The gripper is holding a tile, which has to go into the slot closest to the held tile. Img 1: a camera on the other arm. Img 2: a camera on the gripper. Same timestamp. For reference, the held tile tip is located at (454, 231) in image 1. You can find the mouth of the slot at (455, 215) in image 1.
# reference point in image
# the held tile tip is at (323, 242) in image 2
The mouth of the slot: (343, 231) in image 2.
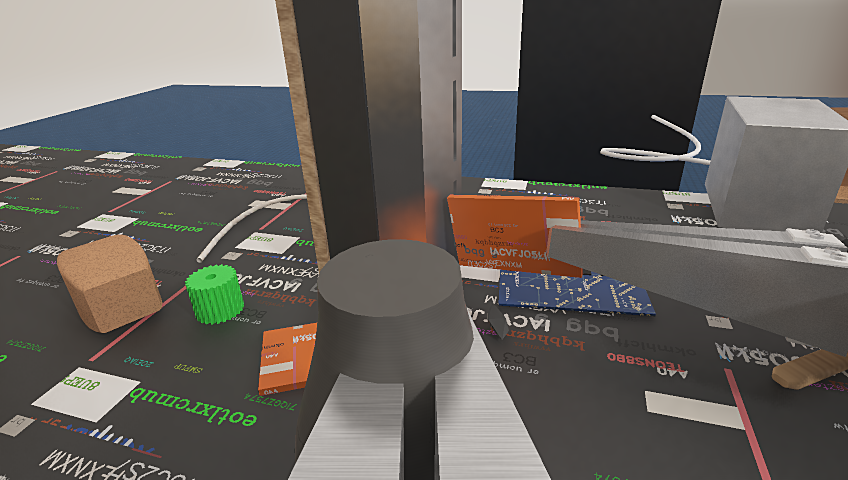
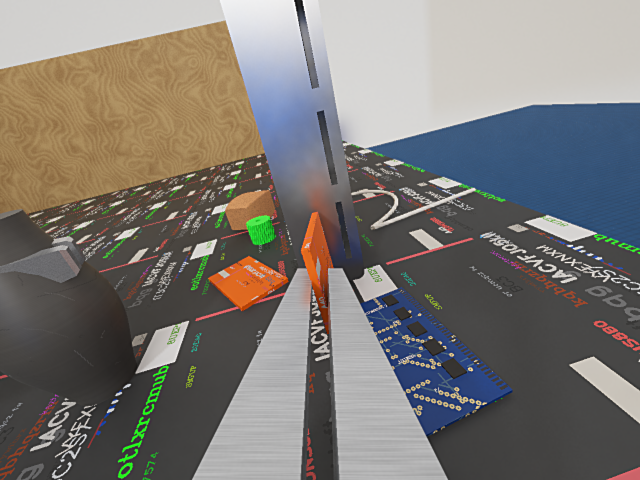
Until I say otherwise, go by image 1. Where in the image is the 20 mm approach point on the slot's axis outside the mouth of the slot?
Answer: (487, 221)

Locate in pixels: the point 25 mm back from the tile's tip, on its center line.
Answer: (497, 233)

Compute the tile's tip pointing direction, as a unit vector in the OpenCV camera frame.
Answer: [-0.86, -0.06, 0.50]

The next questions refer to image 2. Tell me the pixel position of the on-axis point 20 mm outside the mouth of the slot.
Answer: (346, 245)

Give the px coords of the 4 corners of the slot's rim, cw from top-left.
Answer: (335, 202), (341, 201), (352, 257), (346, 258)

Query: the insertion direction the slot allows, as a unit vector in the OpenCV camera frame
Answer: [0.00, -0.45, 0.89]

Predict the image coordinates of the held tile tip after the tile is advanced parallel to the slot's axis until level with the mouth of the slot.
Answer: (323, 238)

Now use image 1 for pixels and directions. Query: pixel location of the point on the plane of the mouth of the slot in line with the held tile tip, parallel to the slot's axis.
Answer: (444, 229)

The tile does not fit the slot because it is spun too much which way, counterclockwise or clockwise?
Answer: counterclockwise

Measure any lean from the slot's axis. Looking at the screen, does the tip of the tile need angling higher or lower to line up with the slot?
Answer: Higher

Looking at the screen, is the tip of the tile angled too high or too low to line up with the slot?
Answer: Too low

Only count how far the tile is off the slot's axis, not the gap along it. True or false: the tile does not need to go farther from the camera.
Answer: False

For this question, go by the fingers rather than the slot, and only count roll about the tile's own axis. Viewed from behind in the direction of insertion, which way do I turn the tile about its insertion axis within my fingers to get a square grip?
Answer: Clockwise

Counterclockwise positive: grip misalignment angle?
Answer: +15.3°

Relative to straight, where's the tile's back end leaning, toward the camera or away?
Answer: It's leaning toward the camera.

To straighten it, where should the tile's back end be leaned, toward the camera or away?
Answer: It should be leaned away from the camera.

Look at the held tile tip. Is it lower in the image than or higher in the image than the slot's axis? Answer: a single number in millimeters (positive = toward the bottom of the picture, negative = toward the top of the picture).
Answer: 8.8

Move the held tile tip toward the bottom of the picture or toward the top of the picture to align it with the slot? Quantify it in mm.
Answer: 8.8 mm up
